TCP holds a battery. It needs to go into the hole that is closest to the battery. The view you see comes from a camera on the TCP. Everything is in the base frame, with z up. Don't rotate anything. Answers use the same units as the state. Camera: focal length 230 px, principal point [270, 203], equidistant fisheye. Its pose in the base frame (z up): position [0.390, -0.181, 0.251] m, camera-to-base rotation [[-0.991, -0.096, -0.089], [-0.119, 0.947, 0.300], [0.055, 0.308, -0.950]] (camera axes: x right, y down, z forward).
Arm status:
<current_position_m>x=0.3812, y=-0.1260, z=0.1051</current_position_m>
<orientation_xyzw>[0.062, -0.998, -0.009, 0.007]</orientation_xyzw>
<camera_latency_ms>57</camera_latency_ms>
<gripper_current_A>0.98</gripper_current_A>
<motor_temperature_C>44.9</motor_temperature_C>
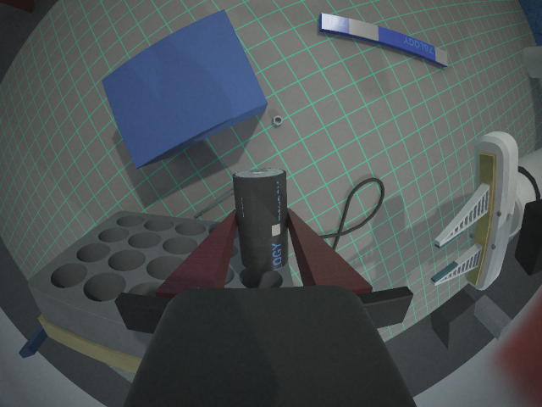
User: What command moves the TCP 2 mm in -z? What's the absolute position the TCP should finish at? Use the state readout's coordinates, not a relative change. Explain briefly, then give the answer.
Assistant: Now at x=0.3812, y=-0.1260, z=0.1051
Move by x=0.0000, y=0.0000, z=-0.0020
x: 0.3812 + 0.0000 = 0.3812
y: -0.1260 + 0.0000 = -0.1260
z: 0.1051 - 0.0020 = 0.1031
Answer: x=0.3812, y=-0.1260, z=0.1031
